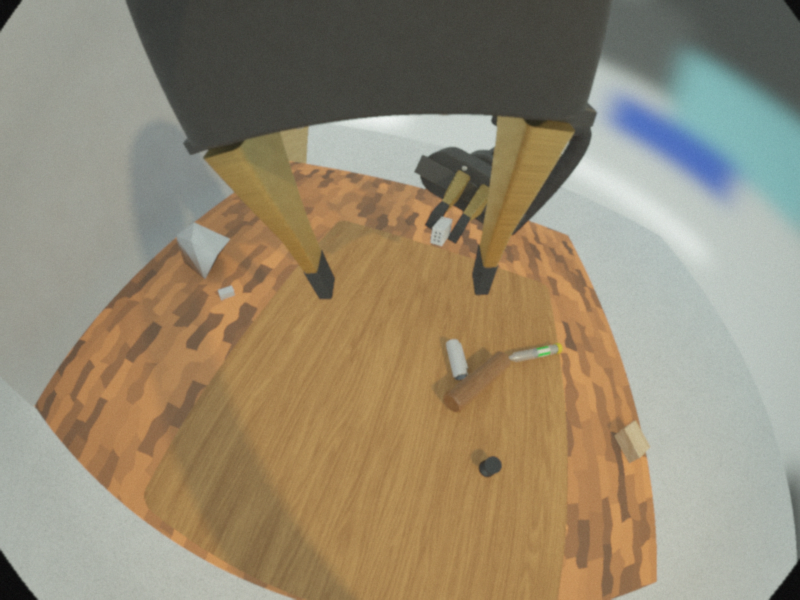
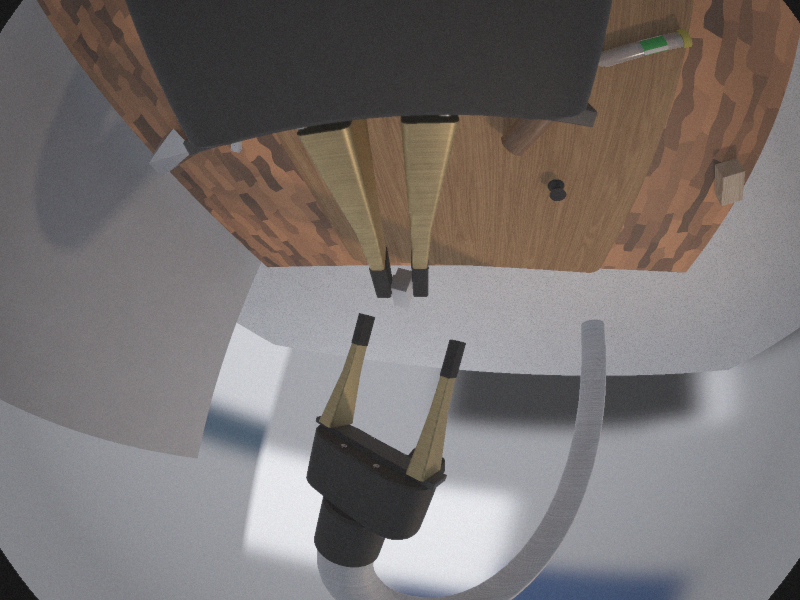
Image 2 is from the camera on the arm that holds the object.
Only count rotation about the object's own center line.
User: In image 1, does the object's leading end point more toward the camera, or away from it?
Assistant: toward

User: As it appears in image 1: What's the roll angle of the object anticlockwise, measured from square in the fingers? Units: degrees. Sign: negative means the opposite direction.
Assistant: 18

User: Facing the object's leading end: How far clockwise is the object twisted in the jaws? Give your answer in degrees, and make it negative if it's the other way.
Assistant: -18
